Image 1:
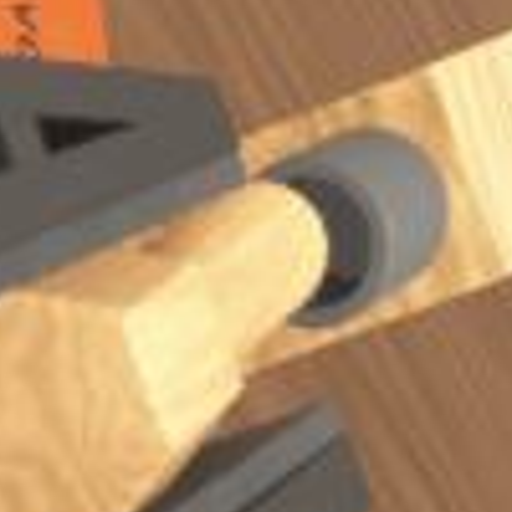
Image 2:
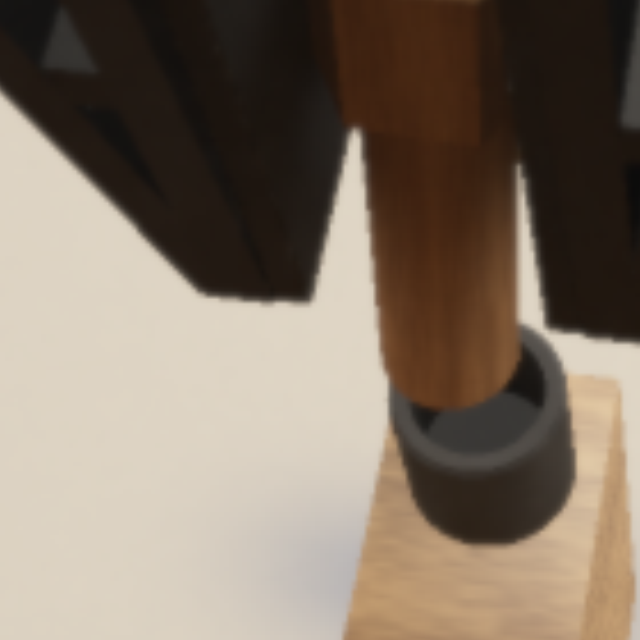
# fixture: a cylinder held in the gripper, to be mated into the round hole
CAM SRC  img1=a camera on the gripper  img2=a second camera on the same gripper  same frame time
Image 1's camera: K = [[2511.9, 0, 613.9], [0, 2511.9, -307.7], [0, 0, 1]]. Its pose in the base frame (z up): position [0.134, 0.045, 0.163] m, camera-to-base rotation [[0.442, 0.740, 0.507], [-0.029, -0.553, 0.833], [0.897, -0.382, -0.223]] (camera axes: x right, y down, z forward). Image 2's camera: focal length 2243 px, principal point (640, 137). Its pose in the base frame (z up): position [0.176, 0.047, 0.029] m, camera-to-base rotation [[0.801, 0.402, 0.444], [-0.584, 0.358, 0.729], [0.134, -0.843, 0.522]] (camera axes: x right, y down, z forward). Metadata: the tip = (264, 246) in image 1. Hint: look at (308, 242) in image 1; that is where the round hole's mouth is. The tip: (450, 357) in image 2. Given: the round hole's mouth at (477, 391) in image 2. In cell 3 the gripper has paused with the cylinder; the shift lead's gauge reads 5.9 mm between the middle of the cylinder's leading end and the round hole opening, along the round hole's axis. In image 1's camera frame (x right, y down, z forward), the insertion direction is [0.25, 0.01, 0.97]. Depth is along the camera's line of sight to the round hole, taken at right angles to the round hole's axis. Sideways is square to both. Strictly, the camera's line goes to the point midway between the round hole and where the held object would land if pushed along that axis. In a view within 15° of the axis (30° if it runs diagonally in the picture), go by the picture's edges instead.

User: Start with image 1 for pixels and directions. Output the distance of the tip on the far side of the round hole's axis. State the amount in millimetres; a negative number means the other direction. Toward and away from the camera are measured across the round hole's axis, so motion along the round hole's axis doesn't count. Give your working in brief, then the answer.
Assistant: Image 1: tip at (264, 246), round hole at (308, 242)
Image 2: tip at (450, 357), round hole at (477, 391)
Let g be the gap along the axis, d the offset away from image 1's camera, and s the offset downward in image 1
s ≈ -1.2 mm
In image 1 it looks 2.7 mm out along the axis: 0.41 g + 0.91 d + 0.01 s = 2.7
In image 2 it looks 2.5 mm out along the axis: 0.44 g - 0.87 d - 0.21 s = 2.5
Solving: g = 5.8 mm, d = 0.4 mm
Final answer: 0.4

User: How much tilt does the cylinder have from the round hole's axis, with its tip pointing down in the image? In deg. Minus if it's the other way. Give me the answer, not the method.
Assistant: -4

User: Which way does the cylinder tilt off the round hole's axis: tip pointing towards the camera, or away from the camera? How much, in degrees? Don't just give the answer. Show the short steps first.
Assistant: If it were straight, the cylinder would be seen about 25° from end-on
It's seen about 19° from end-on
Its tail end leans 25 - 19 = 6° towards the camera, so its tip points away from the camera
Final answer: 6° away

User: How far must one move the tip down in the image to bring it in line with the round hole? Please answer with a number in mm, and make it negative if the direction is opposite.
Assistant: 1.2
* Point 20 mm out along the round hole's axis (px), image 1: (190, 307)
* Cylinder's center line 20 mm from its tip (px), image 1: (176, 316)
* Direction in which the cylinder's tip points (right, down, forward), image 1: [0.12, 0.01, 0.99]
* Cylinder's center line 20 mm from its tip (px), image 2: (441, 170)
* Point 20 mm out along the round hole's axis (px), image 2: (447, 245)
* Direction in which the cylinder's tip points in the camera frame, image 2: [-0.04, 0.62, 0.79]
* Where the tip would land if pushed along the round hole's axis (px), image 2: (458, 396)
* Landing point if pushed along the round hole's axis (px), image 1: (296, 229)
